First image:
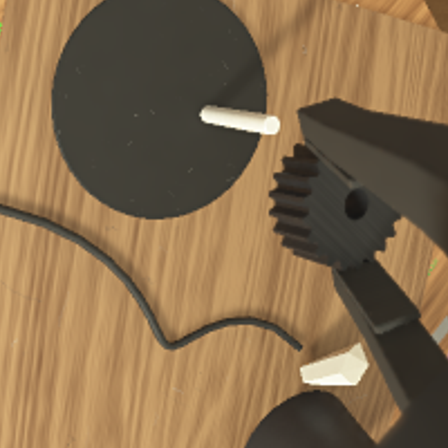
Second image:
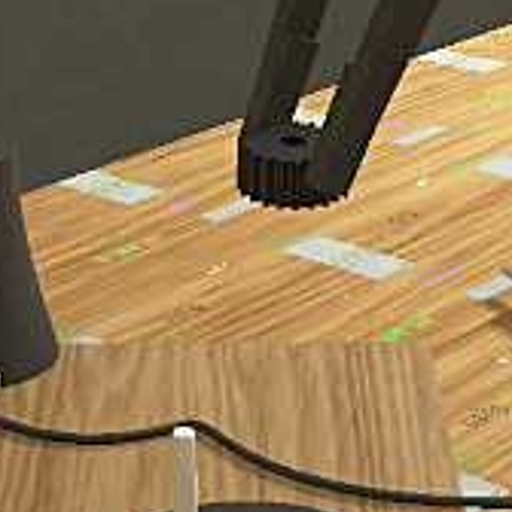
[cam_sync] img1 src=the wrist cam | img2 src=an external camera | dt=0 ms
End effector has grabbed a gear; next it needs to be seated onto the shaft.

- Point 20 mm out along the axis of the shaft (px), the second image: (182,378)

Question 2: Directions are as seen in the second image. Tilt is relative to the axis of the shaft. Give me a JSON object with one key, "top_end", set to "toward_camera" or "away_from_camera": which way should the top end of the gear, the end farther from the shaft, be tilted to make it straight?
{"top_end": "away_from_camera"}

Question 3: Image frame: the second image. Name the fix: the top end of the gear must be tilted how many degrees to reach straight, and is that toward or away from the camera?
4 degrees away from the camera
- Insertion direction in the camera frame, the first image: [-0.37, -0.09, 0.93]
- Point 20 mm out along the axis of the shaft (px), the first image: (301,130)

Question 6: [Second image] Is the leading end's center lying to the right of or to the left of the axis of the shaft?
Right

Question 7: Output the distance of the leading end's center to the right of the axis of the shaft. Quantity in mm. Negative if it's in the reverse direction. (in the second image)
36

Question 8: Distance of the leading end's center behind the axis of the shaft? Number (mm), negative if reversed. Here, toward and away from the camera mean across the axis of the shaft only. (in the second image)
17

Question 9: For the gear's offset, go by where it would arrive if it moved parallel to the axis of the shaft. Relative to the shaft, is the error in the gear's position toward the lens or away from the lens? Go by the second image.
Away from the lens
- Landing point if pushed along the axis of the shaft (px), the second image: (288,410)
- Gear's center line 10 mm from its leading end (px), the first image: (342,201)
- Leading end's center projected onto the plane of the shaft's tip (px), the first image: (190,158)
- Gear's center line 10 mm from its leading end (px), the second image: (292,159)
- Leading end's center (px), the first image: (320,197)
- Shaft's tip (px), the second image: (183,431)
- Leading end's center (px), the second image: (291,188)
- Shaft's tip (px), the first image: (272,125)
